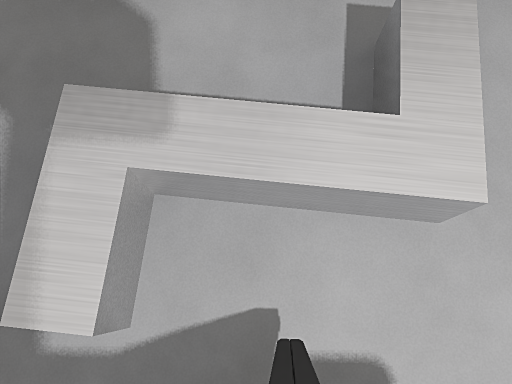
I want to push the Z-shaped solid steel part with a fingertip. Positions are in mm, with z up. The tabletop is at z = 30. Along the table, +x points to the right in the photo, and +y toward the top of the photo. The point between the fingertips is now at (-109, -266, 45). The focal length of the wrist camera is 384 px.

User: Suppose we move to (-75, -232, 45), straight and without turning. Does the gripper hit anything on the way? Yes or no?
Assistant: No

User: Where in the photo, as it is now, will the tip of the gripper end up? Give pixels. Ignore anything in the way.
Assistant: (388, 234)

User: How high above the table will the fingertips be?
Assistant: 15 mm
